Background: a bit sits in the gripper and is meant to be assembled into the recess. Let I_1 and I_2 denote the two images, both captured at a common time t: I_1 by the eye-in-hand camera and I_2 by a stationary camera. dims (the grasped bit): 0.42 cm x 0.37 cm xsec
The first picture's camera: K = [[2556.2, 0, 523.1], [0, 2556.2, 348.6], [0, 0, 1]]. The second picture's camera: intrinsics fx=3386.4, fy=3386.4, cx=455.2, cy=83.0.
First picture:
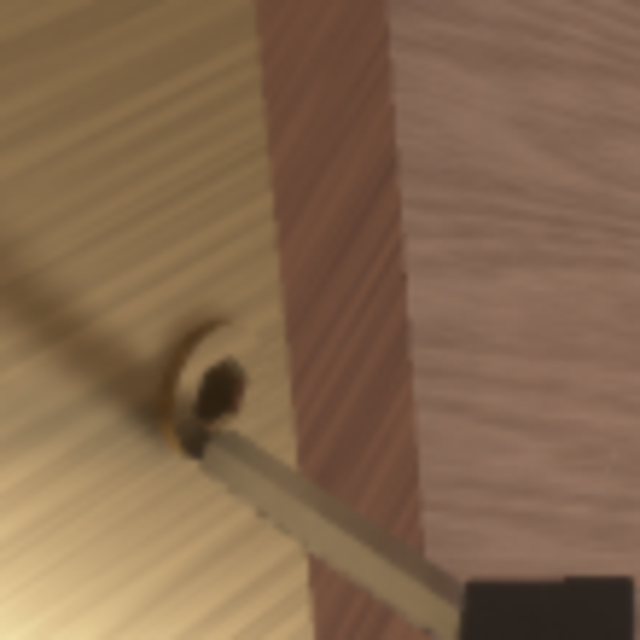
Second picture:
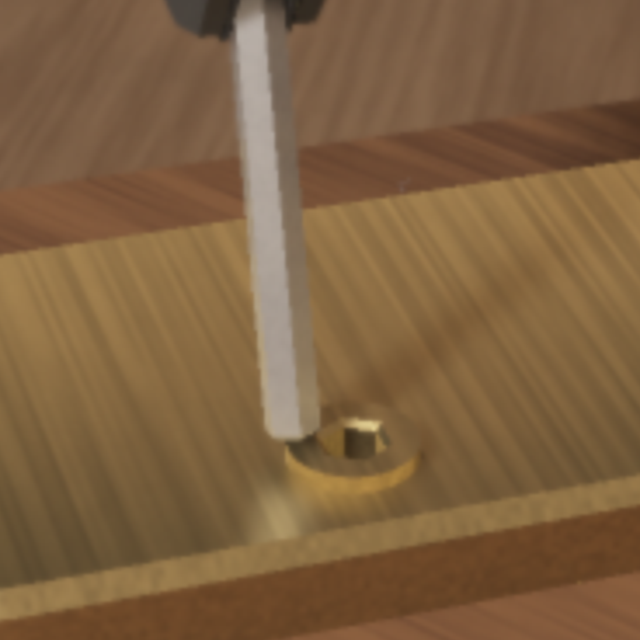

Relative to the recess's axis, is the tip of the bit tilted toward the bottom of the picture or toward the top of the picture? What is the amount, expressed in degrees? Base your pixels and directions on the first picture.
10 deg up

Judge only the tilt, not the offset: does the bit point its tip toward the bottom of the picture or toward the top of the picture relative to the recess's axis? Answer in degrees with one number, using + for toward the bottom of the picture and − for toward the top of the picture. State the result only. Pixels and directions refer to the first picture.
-10

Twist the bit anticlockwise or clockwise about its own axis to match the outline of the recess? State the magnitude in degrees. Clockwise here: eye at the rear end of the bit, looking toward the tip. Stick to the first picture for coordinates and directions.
0 deg

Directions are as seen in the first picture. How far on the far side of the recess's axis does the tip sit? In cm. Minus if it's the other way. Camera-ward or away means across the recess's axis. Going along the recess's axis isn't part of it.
0.16

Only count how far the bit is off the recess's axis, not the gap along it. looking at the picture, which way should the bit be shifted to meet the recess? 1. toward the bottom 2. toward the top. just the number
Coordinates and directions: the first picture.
2

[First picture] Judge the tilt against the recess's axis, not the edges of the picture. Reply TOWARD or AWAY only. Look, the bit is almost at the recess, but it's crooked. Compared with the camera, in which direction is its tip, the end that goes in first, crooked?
AWAY

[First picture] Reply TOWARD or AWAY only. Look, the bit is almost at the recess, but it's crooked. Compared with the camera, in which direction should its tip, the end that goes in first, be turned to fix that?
TOWARD
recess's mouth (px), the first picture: [221, 393]
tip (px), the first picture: [222, 455]
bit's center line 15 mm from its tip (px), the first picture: [344, 539]
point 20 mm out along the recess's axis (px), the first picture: [446, 469]
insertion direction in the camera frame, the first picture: [-0.82, -0.24, 0.52]
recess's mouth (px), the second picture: [353, 439]
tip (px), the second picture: [293, 432]
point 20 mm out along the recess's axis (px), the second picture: [354, 203]
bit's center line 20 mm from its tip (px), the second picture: [270, 170]
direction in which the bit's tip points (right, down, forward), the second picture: [0.07, 0.97, 0.22]
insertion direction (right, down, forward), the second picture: [-0.02, 0.89, 0.46]
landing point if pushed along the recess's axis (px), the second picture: [293, 439]
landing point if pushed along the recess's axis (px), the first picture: [215, 453]

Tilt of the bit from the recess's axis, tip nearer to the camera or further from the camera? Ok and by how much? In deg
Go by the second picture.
15 deg nearer

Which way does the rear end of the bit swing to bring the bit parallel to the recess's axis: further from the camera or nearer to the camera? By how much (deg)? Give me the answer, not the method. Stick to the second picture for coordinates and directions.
15 deg nearer
